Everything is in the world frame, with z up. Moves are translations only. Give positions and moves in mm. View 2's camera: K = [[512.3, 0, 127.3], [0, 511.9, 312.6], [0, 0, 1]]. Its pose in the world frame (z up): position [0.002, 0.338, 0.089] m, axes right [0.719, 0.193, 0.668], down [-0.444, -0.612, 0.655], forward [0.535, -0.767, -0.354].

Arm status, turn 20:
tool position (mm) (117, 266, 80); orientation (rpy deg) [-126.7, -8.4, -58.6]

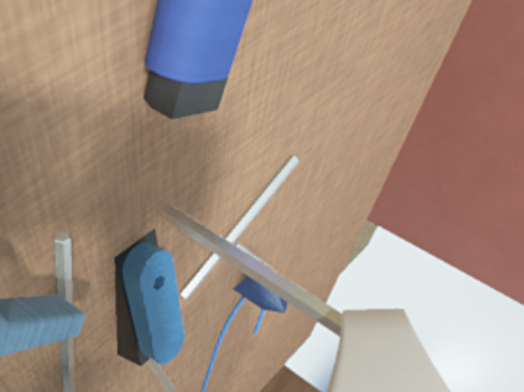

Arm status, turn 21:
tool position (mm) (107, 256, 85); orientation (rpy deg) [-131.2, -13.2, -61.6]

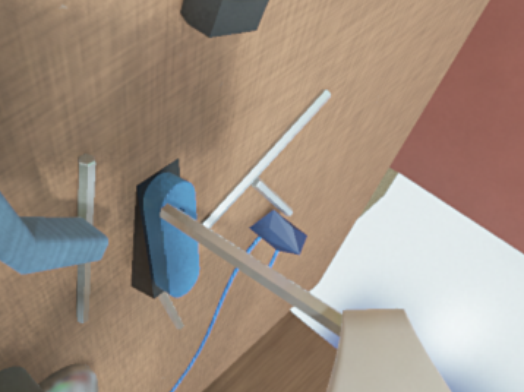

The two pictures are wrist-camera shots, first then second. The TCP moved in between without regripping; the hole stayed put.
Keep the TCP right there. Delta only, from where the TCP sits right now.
(0, 0, 0)

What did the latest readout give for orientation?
[-131.2, -13.2, -61.6]

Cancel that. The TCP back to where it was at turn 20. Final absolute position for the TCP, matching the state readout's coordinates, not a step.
(117, 266, 80)

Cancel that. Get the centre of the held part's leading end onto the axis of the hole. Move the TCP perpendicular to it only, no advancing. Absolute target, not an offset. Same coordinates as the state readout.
(127, 243, 90)
